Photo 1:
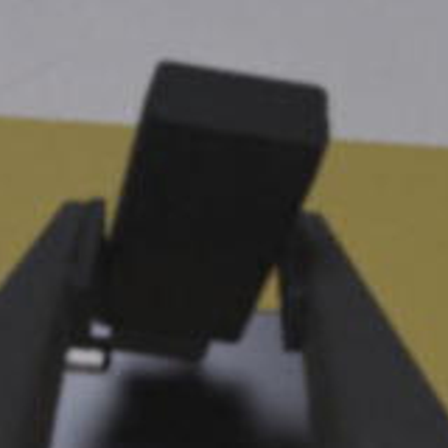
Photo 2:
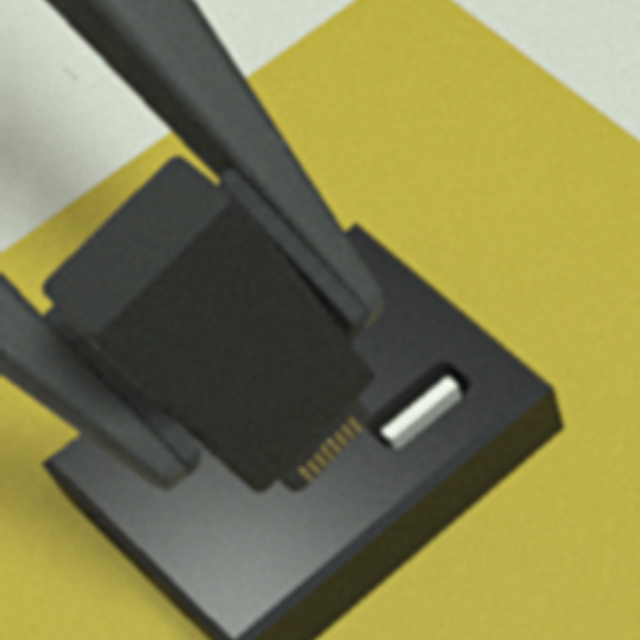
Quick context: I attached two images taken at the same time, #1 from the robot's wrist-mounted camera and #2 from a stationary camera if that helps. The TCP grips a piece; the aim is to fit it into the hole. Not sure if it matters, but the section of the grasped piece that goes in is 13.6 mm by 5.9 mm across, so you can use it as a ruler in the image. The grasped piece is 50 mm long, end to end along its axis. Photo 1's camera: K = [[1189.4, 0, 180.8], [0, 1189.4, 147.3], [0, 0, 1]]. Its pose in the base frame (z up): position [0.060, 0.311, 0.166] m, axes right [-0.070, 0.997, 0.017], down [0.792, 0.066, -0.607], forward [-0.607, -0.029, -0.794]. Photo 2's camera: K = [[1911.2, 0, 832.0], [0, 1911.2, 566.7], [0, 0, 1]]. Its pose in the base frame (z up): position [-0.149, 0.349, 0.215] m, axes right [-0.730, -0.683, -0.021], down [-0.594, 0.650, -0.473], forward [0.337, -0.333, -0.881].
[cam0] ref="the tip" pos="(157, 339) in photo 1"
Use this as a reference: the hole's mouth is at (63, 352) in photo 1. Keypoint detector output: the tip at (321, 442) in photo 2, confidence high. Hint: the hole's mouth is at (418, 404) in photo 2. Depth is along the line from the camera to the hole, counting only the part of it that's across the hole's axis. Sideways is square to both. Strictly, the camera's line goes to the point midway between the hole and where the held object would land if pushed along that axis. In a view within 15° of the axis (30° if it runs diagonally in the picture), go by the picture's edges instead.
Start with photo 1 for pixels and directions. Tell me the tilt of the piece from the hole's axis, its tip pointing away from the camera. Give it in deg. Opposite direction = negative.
-1
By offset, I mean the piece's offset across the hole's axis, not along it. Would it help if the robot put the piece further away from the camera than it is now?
Yes
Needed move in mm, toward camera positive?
-2.5 mm
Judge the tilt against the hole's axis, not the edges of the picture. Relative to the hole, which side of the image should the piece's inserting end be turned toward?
Right
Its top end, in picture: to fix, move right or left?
left
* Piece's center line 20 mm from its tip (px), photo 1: (186, 258)
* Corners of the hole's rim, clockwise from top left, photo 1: (17, 329), (114, 336), (109, 376), (10, 368)
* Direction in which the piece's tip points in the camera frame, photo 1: [-0.19, 0.62, 0.76]
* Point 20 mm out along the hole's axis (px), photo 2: (381, 310)
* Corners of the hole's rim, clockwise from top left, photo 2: (359, 425), (443, 356), (476, 384), (392, 453)
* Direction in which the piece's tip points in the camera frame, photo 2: [0.11, 0.32, 0.94]
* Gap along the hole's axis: 6.4 mm
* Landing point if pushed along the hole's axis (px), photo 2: (334, 470)
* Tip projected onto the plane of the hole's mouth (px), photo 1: (157, 361)
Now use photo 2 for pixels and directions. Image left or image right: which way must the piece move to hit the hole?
Image right
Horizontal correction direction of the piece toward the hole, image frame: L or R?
R
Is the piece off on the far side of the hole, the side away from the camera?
No
